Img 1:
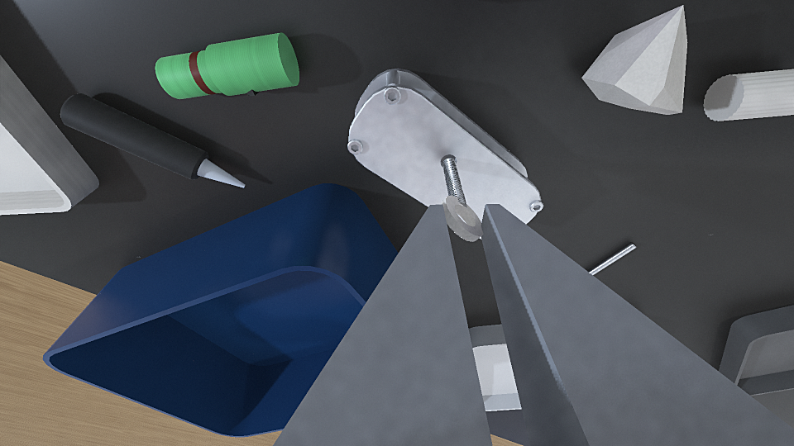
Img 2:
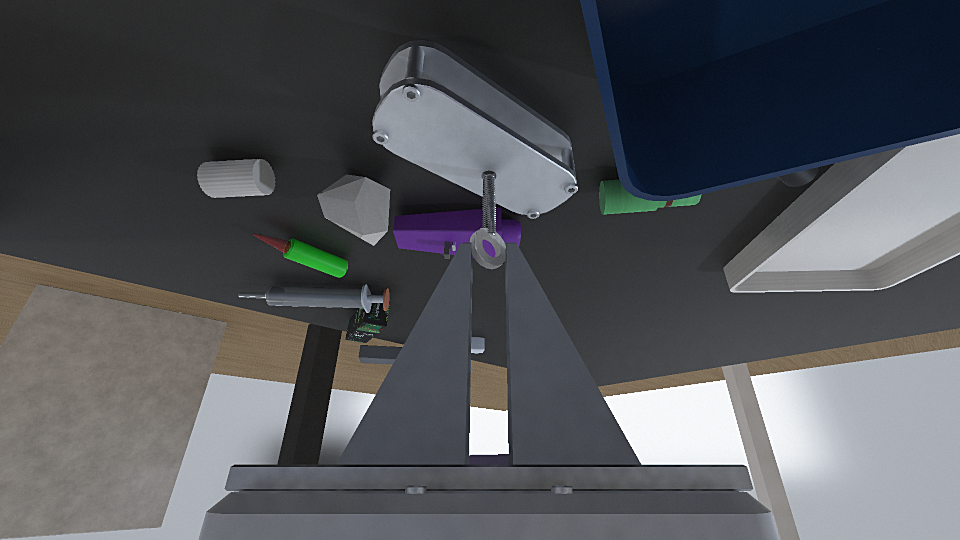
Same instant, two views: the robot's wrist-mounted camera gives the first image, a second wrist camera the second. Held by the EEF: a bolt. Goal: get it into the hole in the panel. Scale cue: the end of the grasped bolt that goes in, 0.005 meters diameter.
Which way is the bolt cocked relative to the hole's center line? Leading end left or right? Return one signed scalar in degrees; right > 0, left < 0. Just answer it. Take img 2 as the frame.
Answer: 0
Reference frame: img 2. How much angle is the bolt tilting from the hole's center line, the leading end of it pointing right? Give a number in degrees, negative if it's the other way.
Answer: 0
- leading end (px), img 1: (449, 163)
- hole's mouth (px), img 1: (448, 161)
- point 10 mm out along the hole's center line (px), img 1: (451, 176)
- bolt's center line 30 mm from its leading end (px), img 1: (460, 213)
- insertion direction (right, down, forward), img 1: [-0.01, -0.65, 0.76]
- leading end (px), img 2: (489, 178)
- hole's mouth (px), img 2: (489, 175)
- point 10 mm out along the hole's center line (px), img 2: (489, 196)
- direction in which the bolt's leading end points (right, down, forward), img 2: [0.00, -0.89, 0.45]
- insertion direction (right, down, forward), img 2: [0.00, -0.89, 0.45]
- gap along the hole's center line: 1.3 mm
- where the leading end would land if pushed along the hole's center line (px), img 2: (489, 175)
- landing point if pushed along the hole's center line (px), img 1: (448, 161)
